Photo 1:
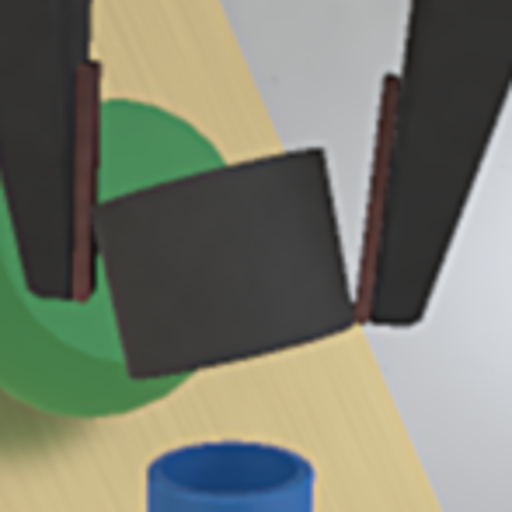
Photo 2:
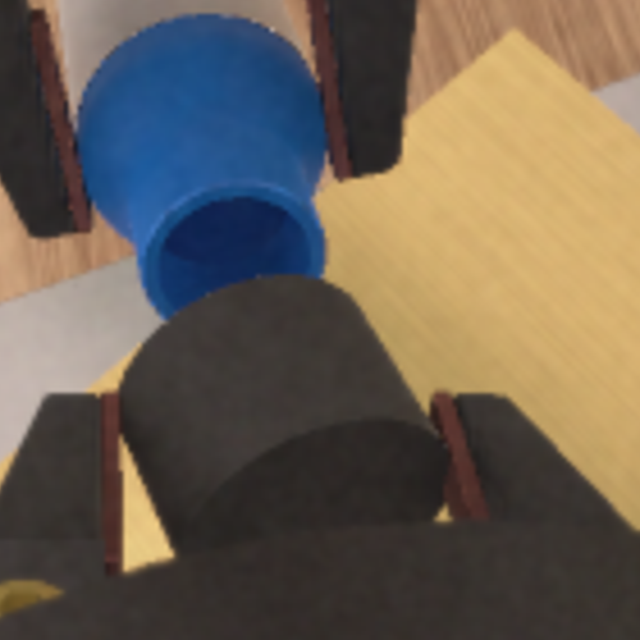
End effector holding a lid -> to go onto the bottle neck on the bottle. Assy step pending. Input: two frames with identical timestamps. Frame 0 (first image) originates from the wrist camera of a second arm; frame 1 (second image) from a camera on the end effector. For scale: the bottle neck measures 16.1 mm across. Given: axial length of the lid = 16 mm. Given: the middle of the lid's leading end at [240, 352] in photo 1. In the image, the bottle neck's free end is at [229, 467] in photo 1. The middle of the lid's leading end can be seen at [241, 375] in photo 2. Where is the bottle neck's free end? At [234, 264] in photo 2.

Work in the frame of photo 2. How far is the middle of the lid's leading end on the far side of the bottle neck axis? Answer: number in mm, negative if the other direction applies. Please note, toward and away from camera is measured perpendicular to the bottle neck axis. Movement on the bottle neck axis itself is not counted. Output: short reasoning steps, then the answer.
Photo 2: leading end at [241, 375], bottle neck at [234, 264]
Photo 1: leading end at [240, 352], bottle neck at [229, 467]
Let g be the gap along the axis, d the offset away from photo 2's camera, and s the offset to the right in photo 2
s ≈ -1.6 mm
In photo 2 it looks 8.9 mm out along the axis: 0.55 g + 0.83 d + 0.01 s = 8.9
In photo 1 it looks 10.9 mm out along the axis: 0.94 g + 0.35 d - 0.05 s = 10.9
Solving: g = 10.0 mm, d = 4.1 mm
So: 4.1

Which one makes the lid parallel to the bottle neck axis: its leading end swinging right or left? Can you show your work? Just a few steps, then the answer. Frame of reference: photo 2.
Leading end at [241, 375]
10 mm back along its center line: [287, 463]
If it were straight, that would be at [260, 452]
The difference has a component of 23.8 px right
At about 13.0 px/mm, that's 23.8 / 13.0 = 1.8 mm
Its tail end leans asin(1.8 / 10) = 10° that way, so its leading end points left
So: Right

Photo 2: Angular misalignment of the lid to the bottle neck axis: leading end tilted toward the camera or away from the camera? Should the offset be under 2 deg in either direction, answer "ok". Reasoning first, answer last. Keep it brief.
Leading end at [241, 375]
10 mm back along its center line: [287, 463]
If it were straight, that would be at [260, 452]
The difference has a component of 21.3 px away from the camera
At about 9.83 px/mm, that's 21.3 / 9.83 = 2.2 mm
Its tail end leans asin(2.2 / 10) = 13° that way, so its leading end points toward the camera
So: Toward

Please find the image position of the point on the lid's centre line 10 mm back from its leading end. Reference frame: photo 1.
[218, 245]

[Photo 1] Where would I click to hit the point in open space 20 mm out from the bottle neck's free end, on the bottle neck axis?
[231, 254]

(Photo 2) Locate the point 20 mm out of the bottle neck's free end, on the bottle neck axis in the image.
[271, 407]

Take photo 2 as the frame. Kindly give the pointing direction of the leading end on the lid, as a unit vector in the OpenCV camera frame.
[-0.30, -0.70, 0.65]

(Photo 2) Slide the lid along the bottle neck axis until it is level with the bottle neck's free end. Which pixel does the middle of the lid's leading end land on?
[225, 306]

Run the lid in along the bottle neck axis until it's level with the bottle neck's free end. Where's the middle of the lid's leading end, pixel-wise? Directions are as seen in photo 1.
[239, 452]
